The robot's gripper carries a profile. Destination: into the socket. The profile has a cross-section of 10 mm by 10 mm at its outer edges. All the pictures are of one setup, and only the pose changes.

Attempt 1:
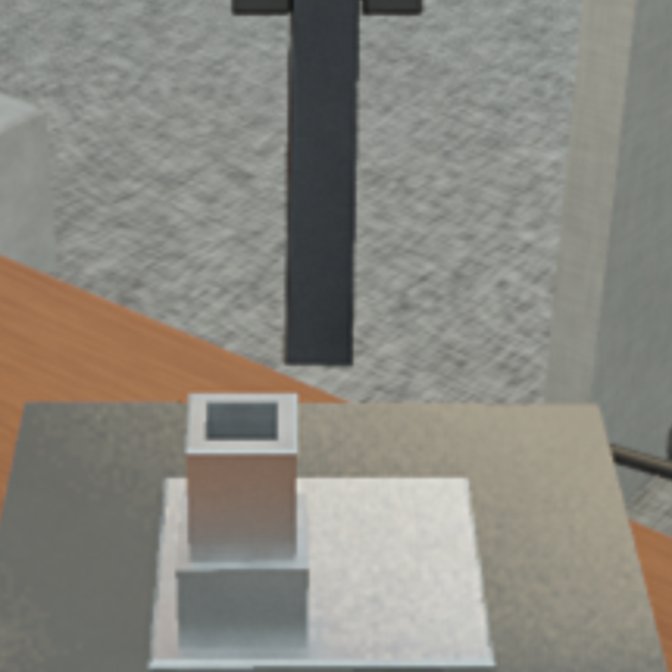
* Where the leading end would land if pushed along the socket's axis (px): (316, 421)

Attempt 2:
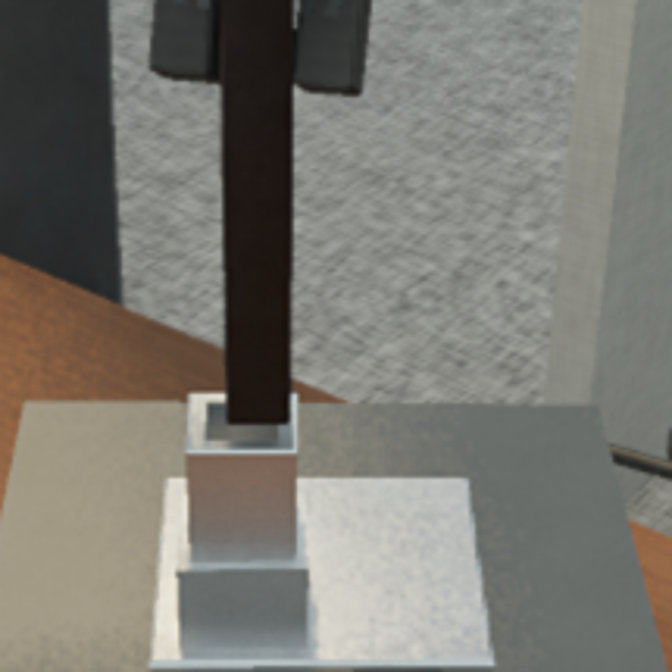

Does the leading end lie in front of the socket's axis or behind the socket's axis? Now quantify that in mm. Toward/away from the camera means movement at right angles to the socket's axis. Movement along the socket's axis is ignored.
0.6 mm in front

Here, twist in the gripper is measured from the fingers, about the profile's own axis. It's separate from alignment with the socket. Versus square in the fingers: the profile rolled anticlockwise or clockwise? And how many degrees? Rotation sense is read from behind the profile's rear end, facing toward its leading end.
17° anticlockwise
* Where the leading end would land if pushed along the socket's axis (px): (258, 423)

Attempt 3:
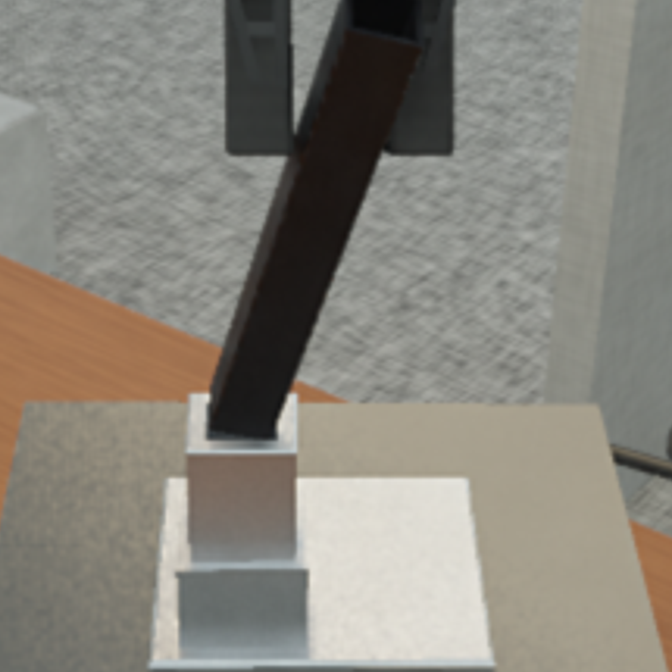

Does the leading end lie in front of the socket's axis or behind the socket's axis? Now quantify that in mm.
2.2 mm in front

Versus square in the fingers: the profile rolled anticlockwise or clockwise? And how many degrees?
2° clockwise
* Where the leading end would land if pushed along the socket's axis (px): (241, 428)
